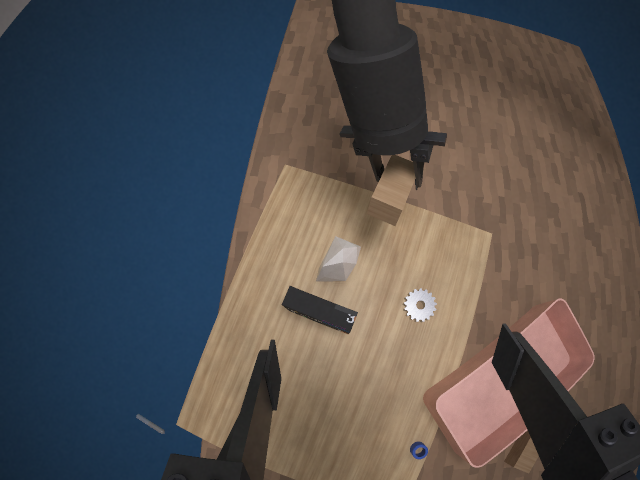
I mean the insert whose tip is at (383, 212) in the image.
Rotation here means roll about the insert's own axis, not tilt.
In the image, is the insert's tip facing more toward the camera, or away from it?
Toward
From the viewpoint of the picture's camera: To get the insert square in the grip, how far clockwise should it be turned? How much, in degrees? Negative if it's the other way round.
-20
